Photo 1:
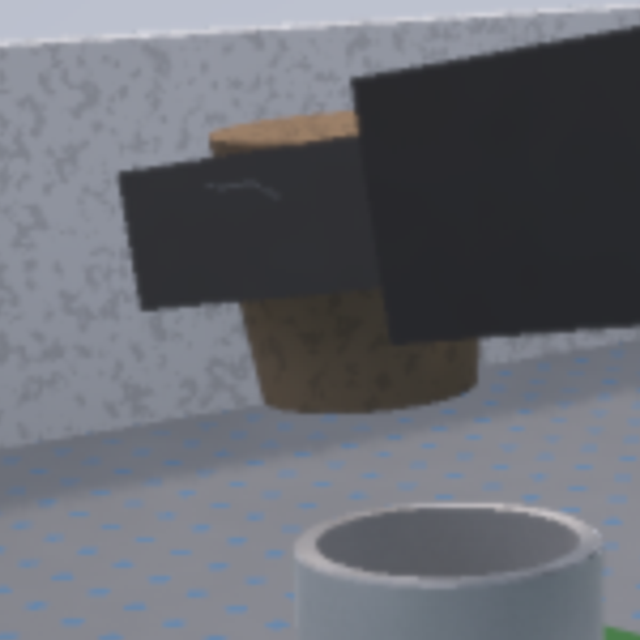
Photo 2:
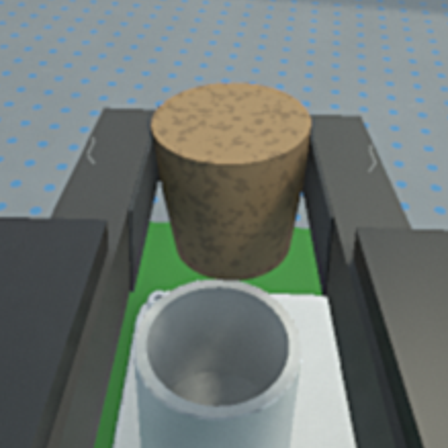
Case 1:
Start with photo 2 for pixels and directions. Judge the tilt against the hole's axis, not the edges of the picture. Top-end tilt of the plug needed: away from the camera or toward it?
The top end needs tilting 2° toward the camera.

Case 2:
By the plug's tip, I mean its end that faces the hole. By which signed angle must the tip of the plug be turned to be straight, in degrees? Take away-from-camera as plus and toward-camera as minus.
+2°

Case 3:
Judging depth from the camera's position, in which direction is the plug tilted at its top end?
Away from the camera's position

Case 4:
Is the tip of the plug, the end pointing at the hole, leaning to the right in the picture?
Yes

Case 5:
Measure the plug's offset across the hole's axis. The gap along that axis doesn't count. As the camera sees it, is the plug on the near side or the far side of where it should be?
the far side

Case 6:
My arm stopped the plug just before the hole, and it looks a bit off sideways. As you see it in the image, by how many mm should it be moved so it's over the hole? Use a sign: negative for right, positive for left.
+2 mm

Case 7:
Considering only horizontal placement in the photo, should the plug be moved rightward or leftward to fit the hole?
It should be moved leftward.
